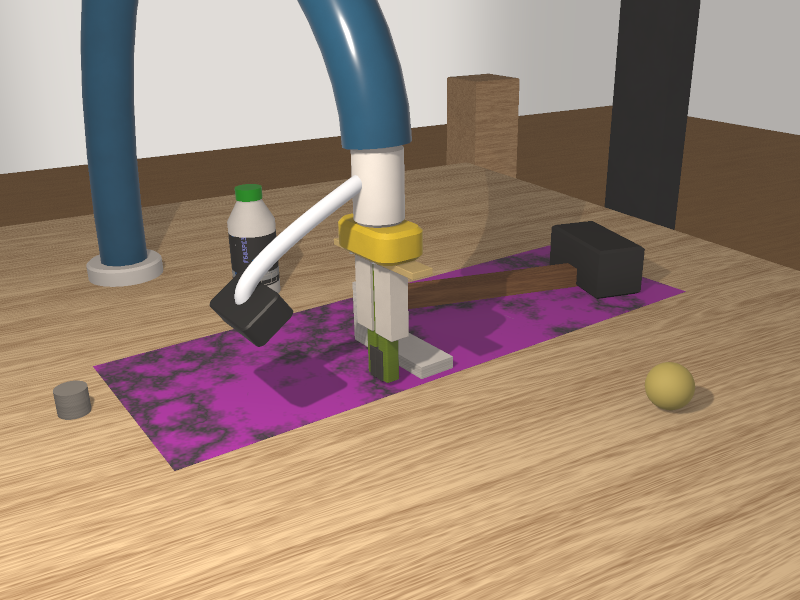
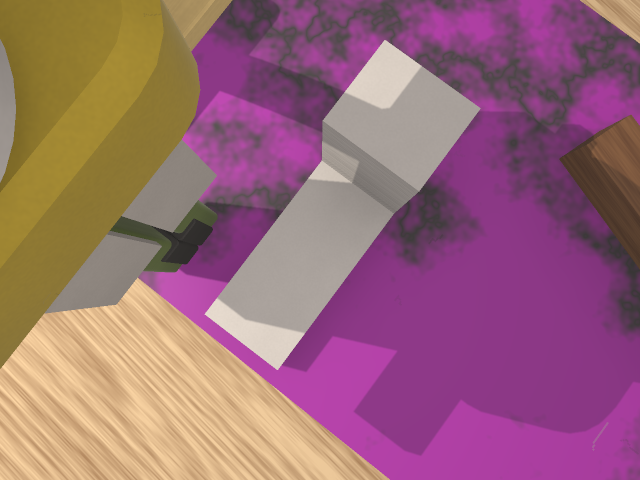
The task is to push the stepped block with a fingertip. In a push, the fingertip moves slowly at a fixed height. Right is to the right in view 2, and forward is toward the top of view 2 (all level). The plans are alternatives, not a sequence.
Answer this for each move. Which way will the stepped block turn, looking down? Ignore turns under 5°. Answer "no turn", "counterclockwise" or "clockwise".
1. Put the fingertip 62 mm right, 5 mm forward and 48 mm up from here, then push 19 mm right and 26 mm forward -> no turn
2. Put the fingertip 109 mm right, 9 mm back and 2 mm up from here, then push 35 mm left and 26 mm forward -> no turn
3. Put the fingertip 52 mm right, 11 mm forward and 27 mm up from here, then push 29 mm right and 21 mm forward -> clockwise
